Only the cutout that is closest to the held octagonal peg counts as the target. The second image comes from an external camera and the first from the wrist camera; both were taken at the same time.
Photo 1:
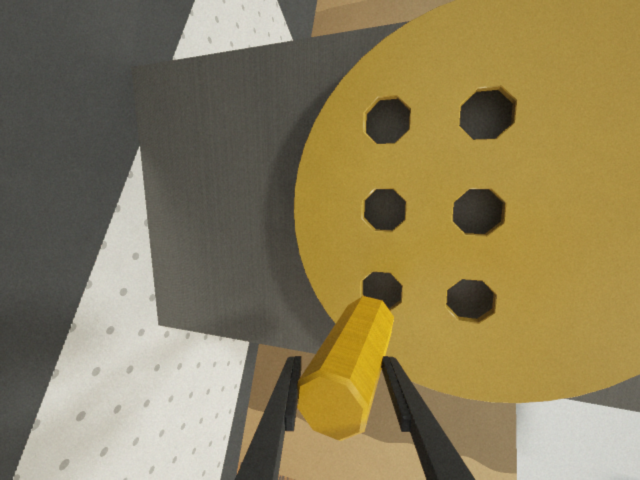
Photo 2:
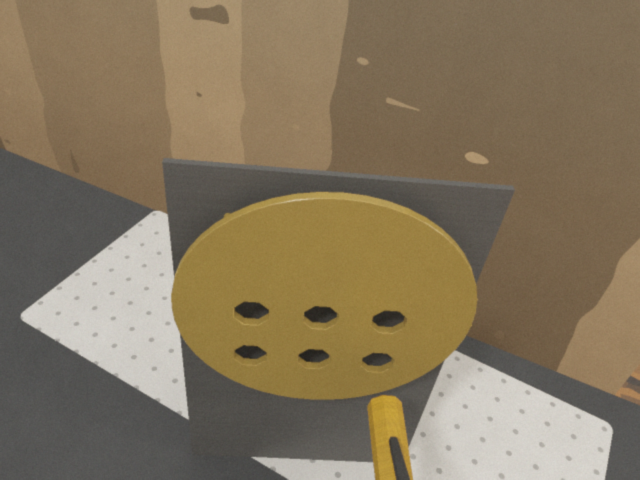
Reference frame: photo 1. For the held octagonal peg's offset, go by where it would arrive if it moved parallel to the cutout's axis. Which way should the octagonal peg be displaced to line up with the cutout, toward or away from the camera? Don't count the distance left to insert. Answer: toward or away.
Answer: toward

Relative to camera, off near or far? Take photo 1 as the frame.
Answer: Far

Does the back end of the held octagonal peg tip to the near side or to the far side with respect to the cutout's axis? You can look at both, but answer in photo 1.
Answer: Far side

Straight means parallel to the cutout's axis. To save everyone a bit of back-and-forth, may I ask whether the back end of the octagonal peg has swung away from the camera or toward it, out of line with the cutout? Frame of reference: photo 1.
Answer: Away
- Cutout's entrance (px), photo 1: [380, 291]
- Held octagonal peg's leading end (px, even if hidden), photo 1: [369, 318]
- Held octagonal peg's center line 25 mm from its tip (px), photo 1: [356, 348]
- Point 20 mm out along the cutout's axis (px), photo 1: [374, 305]
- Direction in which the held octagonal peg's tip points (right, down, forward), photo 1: [0.34, -0.20, 0.92]
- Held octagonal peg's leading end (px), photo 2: [384, 402]
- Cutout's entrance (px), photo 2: [377, 362]
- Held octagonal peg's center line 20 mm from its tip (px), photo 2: [387, 431]
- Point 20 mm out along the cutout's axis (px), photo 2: [379, 388]
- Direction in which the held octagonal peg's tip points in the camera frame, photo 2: [-0.04, -0.69, 0.72]
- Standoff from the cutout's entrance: 30.0 mm
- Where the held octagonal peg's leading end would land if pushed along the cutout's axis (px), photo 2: [380, 363]
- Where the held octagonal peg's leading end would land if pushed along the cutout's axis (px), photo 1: [379, 295]
